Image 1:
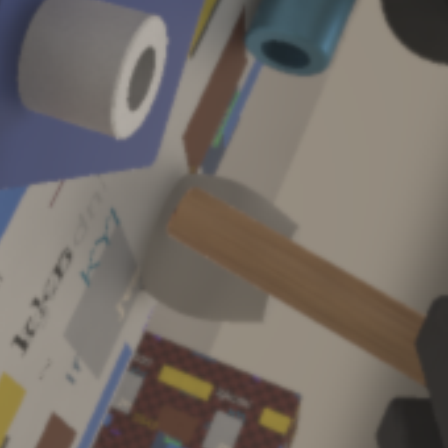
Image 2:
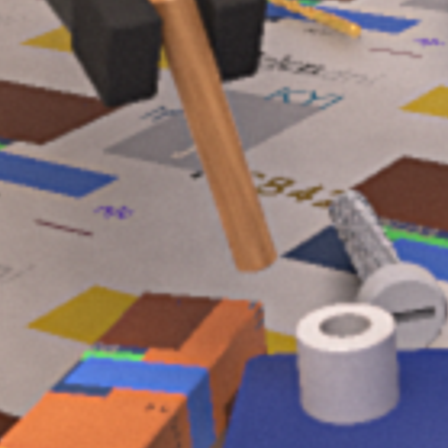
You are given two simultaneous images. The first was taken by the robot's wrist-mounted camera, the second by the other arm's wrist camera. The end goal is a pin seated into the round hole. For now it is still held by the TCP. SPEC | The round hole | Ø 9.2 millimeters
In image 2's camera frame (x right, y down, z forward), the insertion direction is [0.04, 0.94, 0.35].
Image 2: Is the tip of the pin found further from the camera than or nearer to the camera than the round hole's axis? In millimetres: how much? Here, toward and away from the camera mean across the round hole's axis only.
further, 4.9 mm
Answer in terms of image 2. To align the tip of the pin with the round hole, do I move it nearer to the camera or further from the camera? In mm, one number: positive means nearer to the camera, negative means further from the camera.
4.9
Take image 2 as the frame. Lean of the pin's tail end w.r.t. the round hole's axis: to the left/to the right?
left
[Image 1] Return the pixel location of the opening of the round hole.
(141, 79)
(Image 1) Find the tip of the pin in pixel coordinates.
(179, 209)
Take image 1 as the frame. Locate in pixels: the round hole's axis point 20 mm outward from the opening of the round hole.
(285, 120)
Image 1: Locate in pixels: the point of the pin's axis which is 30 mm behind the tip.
(392, 332)
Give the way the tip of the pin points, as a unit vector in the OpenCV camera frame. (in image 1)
[-0.81, -0.50, 0.30]
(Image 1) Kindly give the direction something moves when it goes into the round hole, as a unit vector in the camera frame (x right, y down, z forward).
[-0.86, -0.32, 0.39]
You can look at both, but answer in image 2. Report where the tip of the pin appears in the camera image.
(257, 263)
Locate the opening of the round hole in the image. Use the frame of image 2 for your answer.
(345, 325)
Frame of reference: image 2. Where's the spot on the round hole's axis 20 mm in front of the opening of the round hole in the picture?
(337, 220)
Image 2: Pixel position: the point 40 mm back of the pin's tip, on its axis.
(188, 54)
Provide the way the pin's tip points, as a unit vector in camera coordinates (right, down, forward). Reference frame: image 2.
[0.24, 0.89, 0.38]
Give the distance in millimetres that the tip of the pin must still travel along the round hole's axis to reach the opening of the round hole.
11.1 mm
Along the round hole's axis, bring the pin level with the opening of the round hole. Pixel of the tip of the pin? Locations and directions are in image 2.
(263, 320)
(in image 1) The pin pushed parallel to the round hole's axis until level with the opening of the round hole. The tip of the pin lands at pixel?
(104, 183)
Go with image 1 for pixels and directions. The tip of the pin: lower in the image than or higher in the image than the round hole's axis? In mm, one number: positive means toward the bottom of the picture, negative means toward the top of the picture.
15.0
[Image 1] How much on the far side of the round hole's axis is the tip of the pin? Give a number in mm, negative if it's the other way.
-1.2
